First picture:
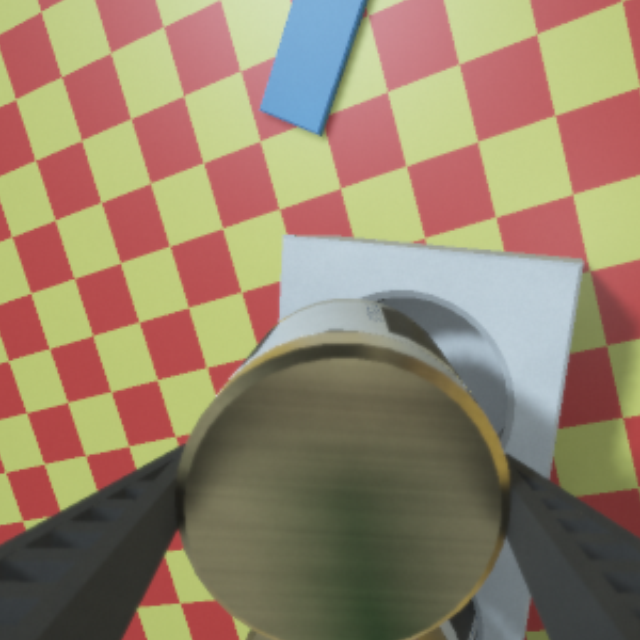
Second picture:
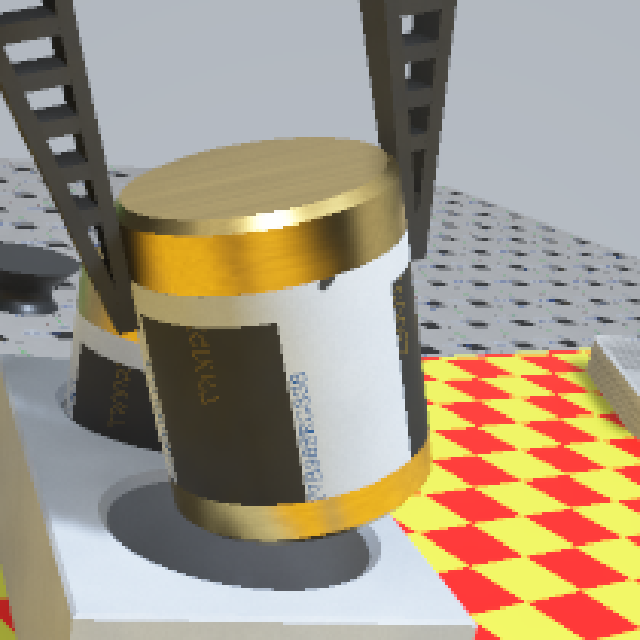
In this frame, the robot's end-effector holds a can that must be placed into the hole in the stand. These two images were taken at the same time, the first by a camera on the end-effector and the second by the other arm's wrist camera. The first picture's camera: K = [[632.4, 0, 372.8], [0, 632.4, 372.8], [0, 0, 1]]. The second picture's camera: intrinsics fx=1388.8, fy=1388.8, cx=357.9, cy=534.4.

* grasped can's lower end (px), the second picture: [303, 481]
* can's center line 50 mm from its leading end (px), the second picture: [265, 249]
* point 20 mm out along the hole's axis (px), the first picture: [379, 421]
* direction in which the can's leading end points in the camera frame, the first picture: [-0.03, -0.23, 0.97]
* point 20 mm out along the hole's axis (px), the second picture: [257, 434]
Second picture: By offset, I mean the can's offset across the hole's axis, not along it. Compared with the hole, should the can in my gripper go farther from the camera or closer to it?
It should go closer to the camera.
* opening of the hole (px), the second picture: [241, 524]
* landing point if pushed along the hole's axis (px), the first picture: [361, 392]
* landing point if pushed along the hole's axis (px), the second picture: [294, 527]
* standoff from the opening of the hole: 11 mm
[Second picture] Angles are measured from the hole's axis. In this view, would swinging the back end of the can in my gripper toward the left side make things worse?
Yes
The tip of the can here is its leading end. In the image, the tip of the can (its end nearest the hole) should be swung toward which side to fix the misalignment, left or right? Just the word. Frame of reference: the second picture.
left
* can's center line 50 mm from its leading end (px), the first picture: [345, 478]
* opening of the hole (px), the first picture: [401, 401]
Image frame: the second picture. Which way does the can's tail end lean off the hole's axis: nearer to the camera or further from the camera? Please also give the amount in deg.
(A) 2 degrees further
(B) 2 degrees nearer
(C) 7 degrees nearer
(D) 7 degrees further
C
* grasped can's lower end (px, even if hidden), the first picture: [347, 402]
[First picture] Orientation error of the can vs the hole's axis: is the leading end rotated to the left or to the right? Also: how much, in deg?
left, 19 degrees
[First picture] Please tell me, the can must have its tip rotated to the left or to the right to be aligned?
To the right.
